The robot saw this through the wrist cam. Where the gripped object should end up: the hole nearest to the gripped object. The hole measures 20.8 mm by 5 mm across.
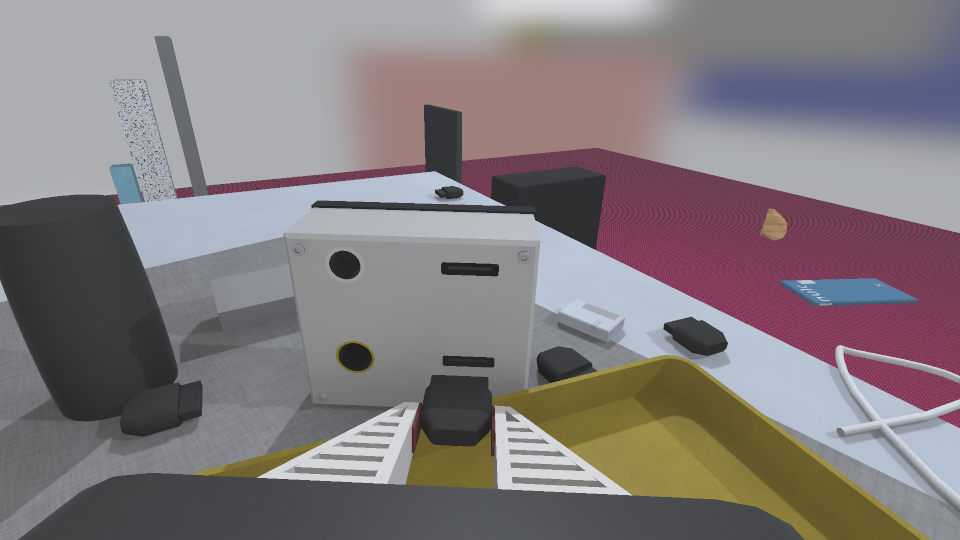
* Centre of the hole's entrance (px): [468, 361]
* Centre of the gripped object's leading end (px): [459, 380]
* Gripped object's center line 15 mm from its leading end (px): [456, 410]
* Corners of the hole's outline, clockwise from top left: [442, 355], [494, 357], [494, 367], [442, 365]
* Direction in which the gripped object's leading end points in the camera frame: [0.04, -0.42, 0.91]
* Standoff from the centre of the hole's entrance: 19.9 mm
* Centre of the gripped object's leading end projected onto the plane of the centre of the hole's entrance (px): [463, 347]
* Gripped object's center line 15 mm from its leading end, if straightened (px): [456, 410]
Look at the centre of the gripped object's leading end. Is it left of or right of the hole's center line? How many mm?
2.5 mm left
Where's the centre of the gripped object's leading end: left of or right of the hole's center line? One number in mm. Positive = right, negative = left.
-2.5
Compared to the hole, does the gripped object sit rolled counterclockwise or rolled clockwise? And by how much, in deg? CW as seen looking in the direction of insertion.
0°
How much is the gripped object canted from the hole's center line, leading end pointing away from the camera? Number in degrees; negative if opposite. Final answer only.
0
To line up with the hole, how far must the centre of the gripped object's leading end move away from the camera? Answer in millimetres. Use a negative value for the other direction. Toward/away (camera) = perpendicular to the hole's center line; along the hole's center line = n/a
6.7
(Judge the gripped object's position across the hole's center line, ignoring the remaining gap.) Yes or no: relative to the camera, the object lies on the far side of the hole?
No
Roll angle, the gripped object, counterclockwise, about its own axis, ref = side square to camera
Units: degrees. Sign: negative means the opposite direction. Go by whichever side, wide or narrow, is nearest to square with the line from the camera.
5
